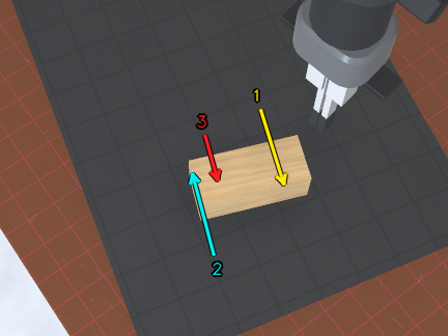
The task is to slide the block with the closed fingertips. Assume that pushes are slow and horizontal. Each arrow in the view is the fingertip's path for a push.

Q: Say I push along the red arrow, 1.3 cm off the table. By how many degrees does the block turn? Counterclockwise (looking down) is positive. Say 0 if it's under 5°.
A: 21
